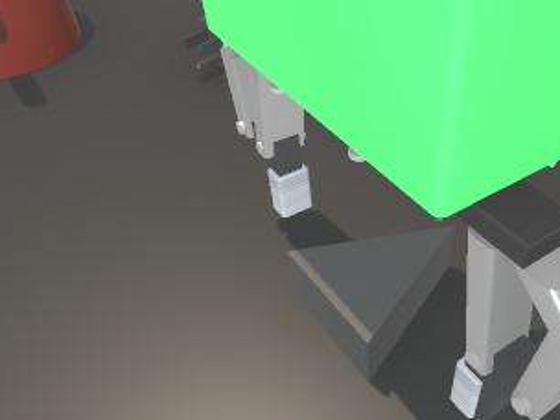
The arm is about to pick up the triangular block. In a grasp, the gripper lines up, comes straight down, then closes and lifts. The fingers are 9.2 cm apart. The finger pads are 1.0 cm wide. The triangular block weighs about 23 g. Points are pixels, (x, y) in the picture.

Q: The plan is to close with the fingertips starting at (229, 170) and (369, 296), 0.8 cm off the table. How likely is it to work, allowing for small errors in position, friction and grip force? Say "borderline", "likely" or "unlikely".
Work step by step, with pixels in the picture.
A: Way in: a finger hits the triangular block at (374, 294).
Answer: unlikely
